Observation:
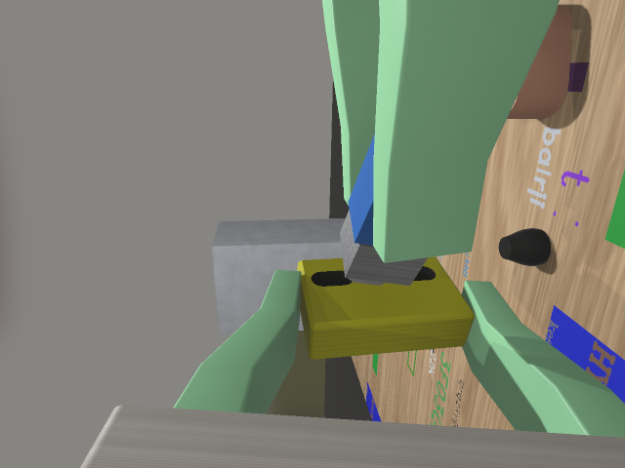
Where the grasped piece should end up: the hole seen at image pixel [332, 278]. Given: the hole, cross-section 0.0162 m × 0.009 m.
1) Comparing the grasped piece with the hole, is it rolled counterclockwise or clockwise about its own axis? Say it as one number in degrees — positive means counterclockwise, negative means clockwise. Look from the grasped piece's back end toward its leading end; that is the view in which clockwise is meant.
-5
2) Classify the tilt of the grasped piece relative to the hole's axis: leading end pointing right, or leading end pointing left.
Left
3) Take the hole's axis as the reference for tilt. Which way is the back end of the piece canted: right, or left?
It's canted right.
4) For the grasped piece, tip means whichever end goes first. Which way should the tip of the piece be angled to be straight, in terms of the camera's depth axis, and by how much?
Toward the camera, 10°
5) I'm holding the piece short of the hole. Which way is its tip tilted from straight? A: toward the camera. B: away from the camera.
B
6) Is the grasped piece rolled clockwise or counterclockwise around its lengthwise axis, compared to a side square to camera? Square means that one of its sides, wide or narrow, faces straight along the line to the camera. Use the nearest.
Counterclockwise
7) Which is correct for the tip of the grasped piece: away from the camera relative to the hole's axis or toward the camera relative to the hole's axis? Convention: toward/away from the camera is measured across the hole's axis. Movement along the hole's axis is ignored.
Toward
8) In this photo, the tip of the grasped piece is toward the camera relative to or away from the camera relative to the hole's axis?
Toward
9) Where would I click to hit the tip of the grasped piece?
(365, 274)
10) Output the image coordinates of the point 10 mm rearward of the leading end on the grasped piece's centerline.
(375, 255)
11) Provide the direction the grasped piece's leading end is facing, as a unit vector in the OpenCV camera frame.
[-0.23, 0.70, 0.67]
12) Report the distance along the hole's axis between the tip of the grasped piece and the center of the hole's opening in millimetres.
9.5 mm
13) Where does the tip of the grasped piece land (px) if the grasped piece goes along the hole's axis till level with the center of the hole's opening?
(362, 295)
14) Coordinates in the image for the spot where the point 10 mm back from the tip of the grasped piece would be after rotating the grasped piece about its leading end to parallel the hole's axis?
(368, 251)
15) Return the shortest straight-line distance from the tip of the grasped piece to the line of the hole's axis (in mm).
14.1 mm
